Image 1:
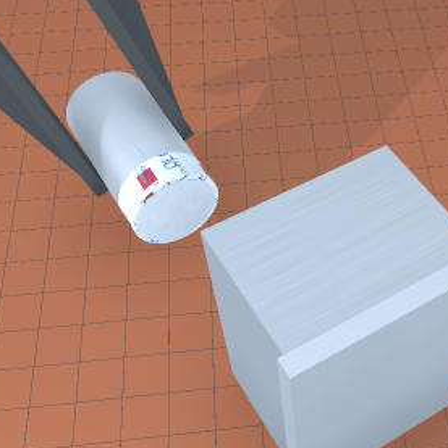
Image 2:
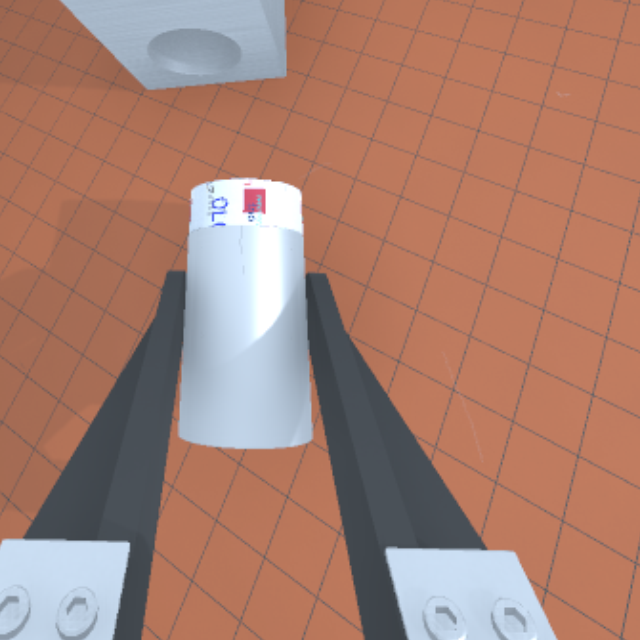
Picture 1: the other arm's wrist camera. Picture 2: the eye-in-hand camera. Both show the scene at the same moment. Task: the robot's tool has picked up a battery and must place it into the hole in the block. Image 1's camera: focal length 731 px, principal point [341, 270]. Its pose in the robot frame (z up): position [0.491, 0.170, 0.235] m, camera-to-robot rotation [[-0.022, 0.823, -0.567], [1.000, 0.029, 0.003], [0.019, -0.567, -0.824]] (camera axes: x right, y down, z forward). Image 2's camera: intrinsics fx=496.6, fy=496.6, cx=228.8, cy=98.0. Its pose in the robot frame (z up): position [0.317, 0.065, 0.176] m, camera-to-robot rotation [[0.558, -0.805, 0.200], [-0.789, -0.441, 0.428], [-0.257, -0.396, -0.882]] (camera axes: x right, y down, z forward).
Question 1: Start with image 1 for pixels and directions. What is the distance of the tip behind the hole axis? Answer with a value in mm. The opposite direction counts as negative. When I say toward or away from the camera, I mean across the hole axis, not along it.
-9.1

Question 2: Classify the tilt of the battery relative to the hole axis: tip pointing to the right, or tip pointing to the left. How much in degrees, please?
0°

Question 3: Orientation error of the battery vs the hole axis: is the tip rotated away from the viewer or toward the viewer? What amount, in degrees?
Away, 2°

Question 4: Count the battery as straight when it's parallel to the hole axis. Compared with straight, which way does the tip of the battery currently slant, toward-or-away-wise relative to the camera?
Away from the camera
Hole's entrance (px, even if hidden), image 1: [302, 297]
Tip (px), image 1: [177, 211]
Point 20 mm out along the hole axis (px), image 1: [273, 256]
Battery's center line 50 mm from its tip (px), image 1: [119, 124]
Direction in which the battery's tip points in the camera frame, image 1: [0.55, 0.71, -0.44]
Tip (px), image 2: [245, 193]
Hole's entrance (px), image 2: [194, 53]
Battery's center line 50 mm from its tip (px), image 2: [245, 385]
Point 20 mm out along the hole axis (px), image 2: [191, 104]
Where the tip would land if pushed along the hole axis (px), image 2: [246, 41]
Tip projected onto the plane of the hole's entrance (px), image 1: [248, 318]
